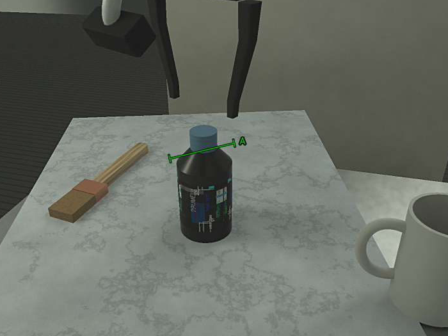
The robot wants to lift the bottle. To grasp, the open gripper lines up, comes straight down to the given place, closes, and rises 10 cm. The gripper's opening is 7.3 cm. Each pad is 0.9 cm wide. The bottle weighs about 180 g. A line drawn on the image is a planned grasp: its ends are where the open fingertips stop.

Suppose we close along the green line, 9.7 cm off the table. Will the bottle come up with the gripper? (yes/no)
yes
